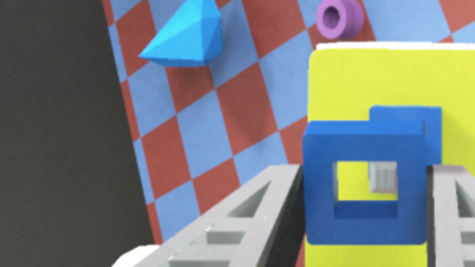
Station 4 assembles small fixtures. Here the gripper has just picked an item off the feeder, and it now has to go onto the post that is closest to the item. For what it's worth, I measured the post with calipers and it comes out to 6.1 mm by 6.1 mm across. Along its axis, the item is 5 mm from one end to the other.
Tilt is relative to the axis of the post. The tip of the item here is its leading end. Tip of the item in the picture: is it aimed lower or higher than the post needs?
higher
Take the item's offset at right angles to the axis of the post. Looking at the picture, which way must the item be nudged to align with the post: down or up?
Down
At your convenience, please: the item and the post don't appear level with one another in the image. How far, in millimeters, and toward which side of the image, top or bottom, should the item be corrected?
Toward the bottom, 6 mm
